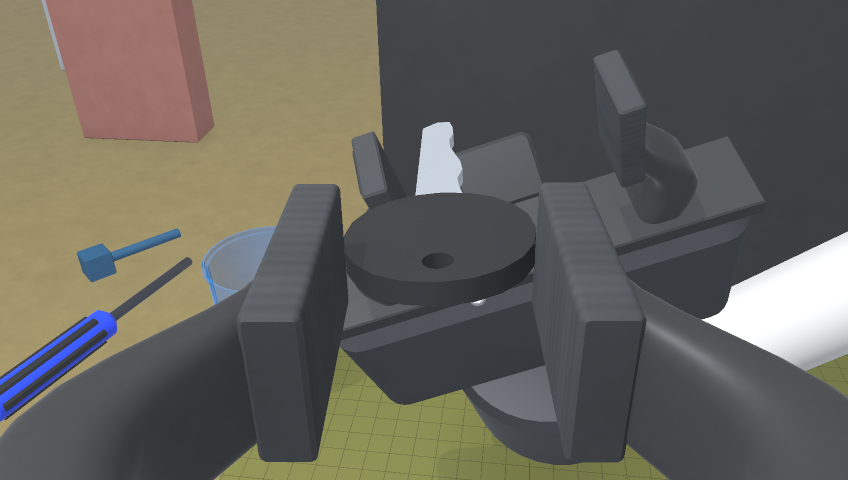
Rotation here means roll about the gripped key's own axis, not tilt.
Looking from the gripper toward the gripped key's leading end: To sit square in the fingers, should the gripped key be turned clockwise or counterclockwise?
Clockwise

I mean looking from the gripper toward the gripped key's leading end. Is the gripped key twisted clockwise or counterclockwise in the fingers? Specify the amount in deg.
Counterclockwise, 3°

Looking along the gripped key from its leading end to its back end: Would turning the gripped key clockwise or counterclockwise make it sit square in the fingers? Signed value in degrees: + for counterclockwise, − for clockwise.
+3

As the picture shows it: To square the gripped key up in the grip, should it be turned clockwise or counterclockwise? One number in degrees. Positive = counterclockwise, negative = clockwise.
-3
